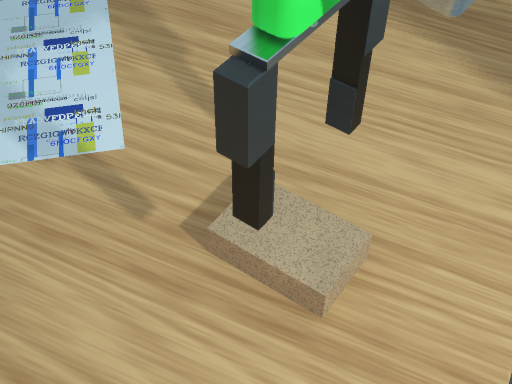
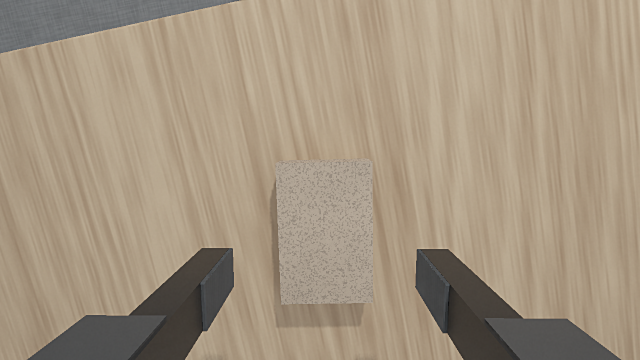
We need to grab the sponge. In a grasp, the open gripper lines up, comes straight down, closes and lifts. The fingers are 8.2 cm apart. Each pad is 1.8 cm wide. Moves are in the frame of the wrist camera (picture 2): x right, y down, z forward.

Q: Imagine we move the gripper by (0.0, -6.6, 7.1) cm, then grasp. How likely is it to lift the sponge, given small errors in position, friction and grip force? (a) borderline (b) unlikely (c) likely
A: b

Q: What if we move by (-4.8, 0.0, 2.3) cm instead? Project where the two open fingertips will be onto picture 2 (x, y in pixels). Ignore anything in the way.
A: (152, 255) and (309, 256)

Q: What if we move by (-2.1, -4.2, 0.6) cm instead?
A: (191, 175) and (366, 175)

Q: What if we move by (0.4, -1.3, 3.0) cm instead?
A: (255, 229) and (407, 230)

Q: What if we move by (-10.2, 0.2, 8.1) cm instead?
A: (115, 239) and (234, 240)
